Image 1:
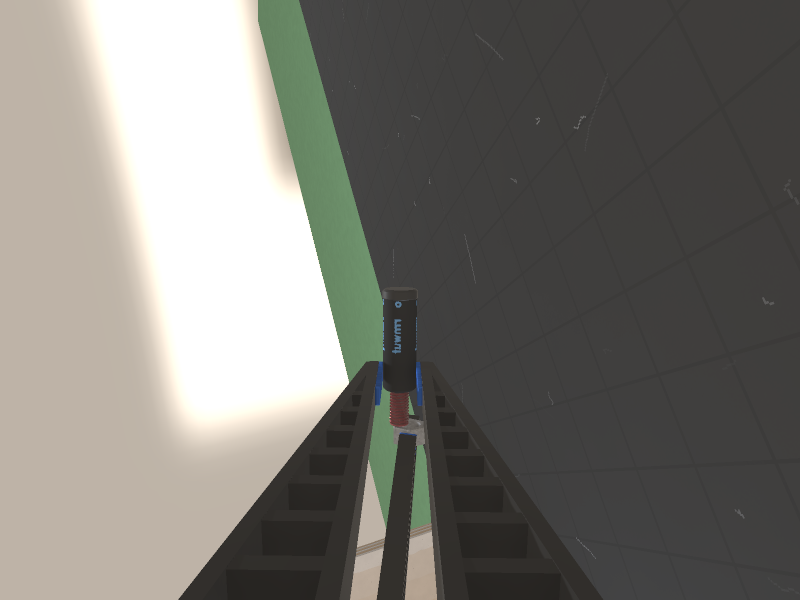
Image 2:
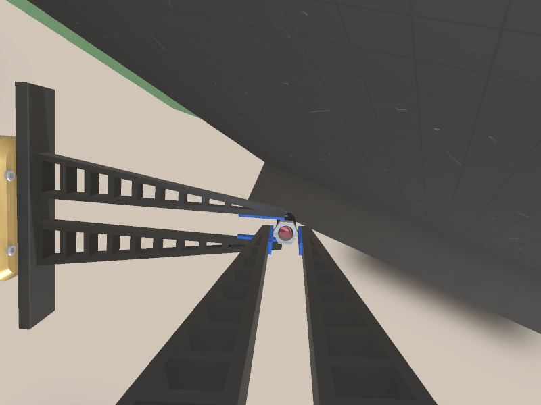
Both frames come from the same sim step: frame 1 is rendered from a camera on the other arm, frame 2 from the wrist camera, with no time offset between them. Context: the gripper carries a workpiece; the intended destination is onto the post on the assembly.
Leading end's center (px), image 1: [409, 424]
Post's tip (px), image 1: [399, 423]
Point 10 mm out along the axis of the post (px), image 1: [398, 454]
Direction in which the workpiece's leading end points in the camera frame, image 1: [0.01, -0.99, -0.13]
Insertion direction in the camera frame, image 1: [0.01, -0.99, -0.13]
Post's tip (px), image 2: [285, 237]
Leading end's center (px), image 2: [285, 230]
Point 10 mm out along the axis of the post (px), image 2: [285, 243]
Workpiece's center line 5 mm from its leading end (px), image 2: [285, 233]
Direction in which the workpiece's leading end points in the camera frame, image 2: [0.05, -0.15, 0.99]
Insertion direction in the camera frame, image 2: [0.05, -0.15, 0.99]
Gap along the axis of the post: 0 mm
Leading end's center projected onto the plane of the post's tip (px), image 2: [285, 230]
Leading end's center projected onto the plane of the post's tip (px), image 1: [409, 423]

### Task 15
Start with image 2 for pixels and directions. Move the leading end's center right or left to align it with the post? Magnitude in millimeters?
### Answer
0 mm

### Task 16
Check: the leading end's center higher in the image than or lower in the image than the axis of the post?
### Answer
Higher

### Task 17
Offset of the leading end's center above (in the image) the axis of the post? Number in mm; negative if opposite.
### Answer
+3
